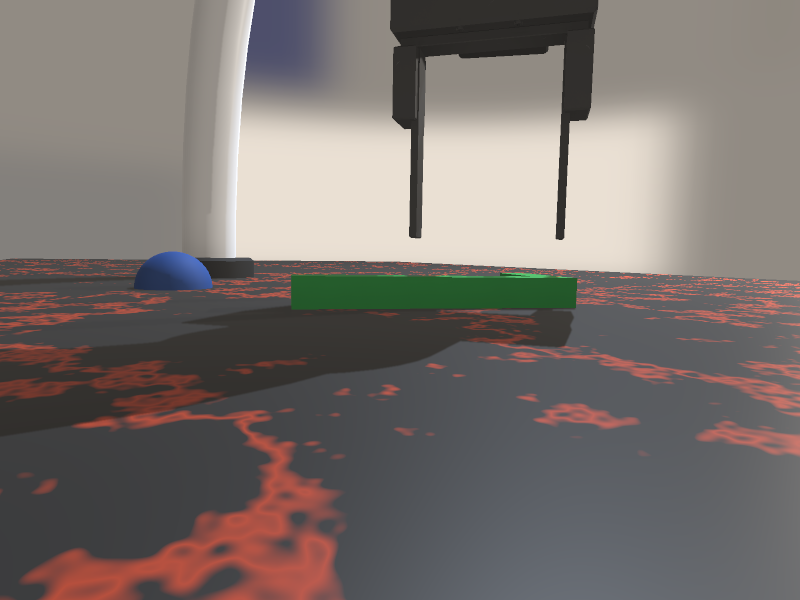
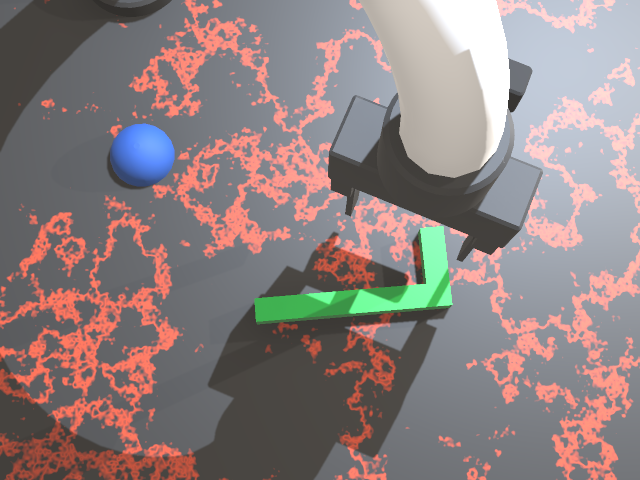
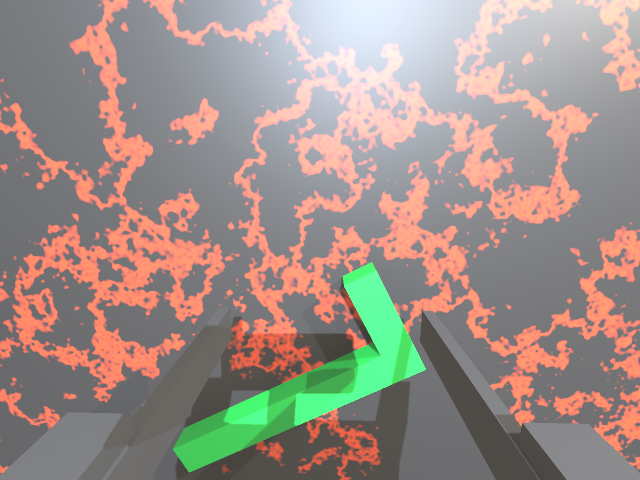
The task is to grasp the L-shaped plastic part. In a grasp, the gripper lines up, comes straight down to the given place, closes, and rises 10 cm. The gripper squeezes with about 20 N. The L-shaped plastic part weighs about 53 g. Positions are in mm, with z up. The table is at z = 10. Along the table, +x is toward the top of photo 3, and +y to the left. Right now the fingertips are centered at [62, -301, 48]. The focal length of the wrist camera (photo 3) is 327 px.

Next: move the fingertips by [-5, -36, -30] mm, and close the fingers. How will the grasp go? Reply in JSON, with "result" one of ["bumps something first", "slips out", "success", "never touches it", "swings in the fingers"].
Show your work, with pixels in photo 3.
Open fingertips: [313, 307] and [471, 309]
Their height above the table: 8 mm
Way in: clear.
The fingers overlap it by 8 mm from their tips.
Width at the pads: 26 mm
Once gripped, the pads press on it head-on.
Weight: about 53 g
Center of mass: [313, 381], 57 mm horizontally from the middle of where it's gripped
The pads can hold that.
Answer: {"result": "success"}

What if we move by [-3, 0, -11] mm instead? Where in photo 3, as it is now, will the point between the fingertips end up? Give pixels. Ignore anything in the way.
[325, 318]
